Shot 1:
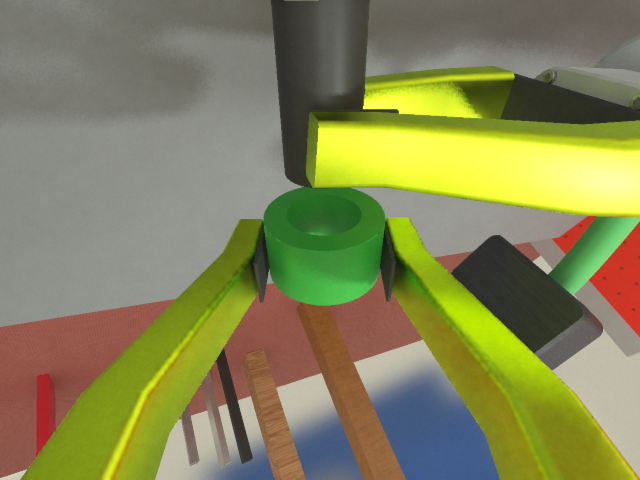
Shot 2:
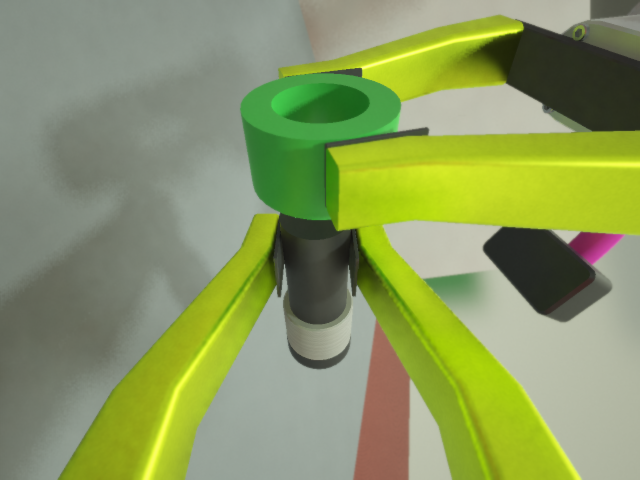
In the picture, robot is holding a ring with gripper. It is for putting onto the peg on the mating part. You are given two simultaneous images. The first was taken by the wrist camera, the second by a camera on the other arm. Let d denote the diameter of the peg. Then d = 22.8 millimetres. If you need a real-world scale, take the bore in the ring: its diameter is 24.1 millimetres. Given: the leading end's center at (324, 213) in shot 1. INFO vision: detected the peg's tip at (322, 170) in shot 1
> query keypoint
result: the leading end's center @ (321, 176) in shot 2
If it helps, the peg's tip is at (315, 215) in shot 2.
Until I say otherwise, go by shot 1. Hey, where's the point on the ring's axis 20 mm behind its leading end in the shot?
(324, 260)
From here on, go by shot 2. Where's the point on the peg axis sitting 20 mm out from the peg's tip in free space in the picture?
(313, 159)
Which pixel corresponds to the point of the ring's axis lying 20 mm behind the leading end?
(320, 108)
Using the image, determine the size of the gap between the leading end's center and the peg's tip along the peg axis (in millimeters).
14.3 mm
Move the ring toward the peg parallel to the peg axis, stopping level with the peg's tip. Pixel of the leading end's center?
(321, 214)
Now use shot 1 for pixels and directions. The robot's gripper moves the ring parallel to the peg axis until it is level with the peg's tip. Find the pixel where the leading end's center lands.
(323, 173)
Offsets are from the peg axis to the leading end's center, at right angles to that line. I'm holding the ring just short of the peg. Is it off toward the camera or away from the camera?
It's off toward the camera.
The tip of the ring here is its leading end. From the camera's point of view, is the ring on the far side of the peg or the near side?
The near side
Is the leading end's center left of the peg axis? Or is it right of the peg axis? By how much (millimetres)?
Right, 0.5 mm
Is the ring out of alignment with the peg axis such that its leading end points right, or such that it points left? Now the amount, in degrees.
0°
